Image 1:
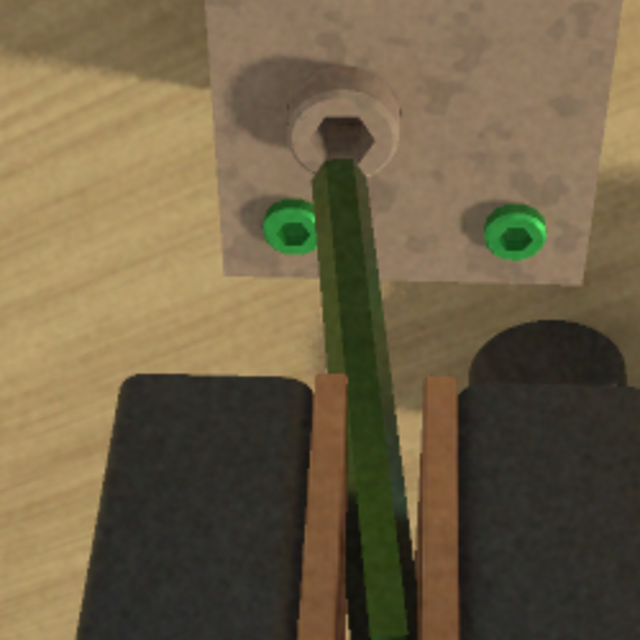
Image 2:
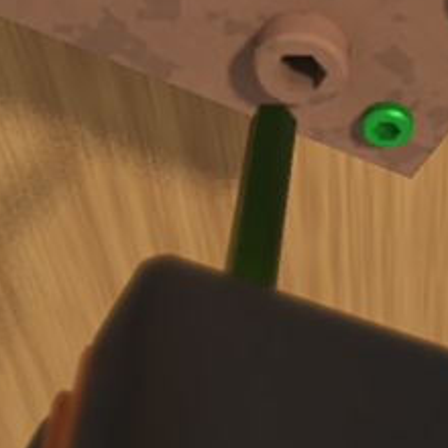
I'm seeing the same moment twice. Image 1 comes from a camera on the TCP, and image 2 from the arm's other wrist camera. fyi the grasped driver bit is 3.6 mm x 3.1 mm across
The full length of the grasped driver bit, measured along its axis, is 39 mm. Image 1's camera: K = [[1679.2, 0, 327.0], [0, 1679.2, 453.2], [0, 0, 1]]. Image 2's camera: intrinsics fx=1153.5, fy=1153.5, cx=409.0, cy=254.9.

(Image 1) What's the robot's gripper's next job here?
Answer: Tilt the grasped driver bit's rear end 5.6° left and 3.3° away from the camera, pivoting on its leading end. Shift the grasped driver bit 1.7 mm away from the camera. Then guide it straight in.
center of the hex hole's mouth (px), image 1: (342,140)
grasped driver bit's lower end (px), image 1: (338,177)
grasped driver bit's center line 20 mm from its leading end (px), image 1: (360,386)
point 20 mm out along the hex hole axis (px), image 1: (329,345)
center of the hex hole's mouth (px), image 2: (299,73)
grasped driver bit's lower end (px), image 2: (274,118)
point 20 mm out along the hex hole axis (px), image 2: (278,268)
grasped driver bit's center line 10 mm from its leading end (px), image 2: (261,206)
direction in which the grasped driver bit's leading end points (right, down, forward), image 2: [0.01, -0.70, 0.72]
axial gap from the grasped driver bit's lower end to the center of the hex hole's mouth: 6.1 mm
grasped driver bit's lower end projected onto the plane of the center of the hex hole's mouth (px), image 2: (280,65)
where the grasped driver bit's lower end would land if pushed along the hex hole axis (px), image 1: (342,120)
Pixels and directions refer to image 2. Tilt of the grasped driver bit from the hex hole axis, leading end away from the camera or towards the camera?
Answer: away
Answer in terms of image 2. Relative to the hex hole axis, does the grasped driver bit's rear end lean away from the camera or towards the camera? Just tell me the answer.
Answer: towards
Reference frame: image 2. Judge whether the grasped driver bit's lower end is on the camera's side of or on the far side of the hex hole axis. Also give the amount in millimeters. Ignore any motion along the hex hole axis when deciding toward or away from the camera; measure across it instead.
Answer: 0.6 mm to the camera's side
